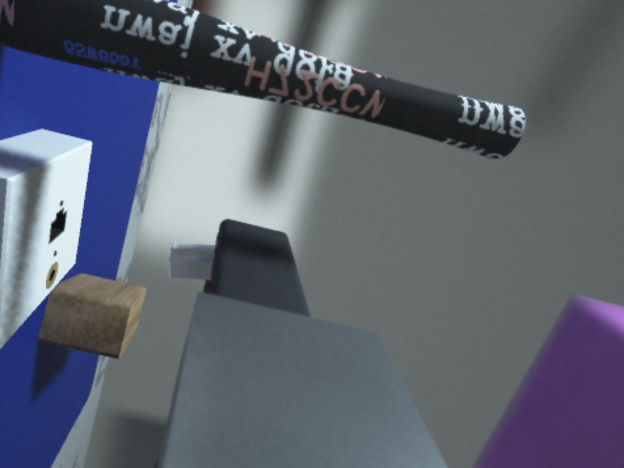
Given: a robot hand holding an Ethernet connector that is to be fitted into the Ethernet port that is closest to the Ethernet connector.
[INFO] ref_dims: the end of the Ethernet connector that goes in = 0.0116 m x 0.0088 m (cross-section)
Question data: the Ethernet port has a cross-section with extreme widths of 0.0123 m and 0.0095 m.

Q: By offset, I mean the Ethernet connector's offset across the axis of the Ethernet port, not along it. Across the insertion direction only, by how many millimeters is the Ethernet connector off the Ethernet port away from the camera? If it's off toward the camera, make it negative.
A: -3.9 mm
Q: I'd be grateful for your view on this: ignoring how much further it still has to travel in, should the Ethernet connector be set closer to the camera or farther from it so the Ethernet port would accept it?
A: farther
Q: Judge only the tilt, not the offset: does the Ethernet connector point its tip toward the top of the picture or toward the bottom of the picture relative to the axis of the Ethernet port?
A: down
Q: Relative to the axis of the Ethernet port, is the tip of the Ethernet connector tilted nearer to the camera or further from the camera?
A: further
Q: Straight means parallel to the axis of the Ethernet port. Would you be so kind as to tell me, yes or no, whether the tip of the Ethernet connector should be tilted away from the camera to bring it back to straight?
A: No
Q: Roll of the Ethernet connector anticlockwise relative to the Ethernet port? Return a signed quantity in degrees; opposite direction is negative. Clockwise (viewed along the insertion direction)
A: 0
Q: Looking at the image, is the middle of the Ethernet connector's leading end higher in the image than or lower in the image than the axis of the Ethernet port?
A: lower
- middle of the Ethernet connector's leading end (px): (171, 260)
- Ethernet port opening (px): (58, 226)
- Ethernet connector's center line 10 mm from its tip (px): (201, 262)
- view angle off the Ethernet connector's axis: 82 degrees
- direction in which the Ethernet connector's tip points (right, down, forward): [-1.00, -0.08, 0.00]
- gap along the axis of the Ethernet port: 40.0 mm
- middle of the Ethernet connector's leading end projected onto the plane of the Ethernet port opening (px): (52, 232)
